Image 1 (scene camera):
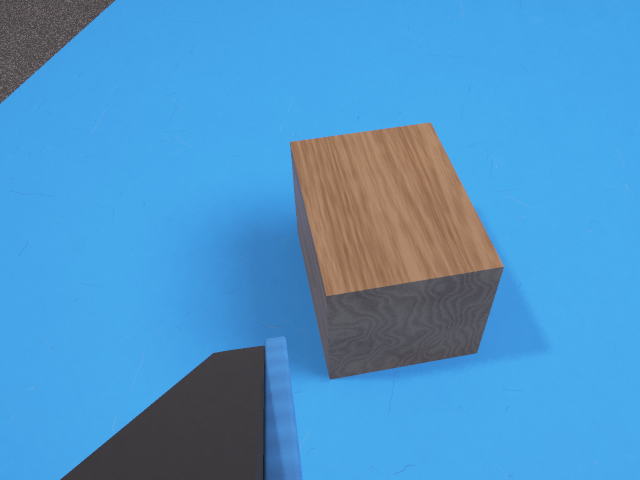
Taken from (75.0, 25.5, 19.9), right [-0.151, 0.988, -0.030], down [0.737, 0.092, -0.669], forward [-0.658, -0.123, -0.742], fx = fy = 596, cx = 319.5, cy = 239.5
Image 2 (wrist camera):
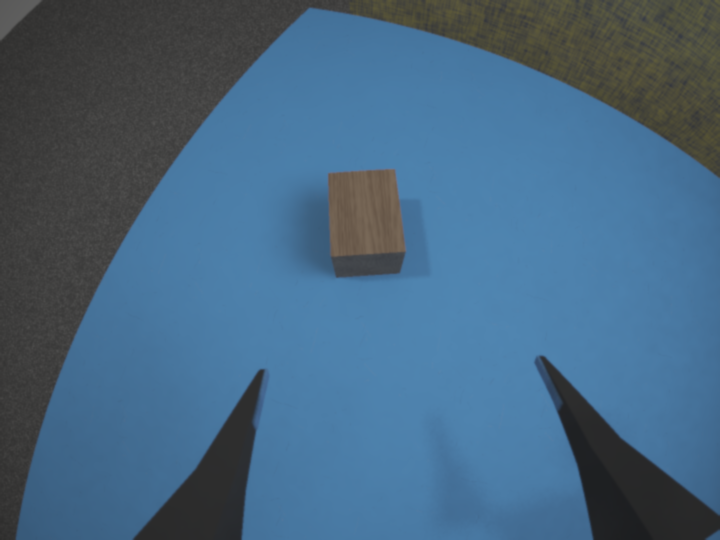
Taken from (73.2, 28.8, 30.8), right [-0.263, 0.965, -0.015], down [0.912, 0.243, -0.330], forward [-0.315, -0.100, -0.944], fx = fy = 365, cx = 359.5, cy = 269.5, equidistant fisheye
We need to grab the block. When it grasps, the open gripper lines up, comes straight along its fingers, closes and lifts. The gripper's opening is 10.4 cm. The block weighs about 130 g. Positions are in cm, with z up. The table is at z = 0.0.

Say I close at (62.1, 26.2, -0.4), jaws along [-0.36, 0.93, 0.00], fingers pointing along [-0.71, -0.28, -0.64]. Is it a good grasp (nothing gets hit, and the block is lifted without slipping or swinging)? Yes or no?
No
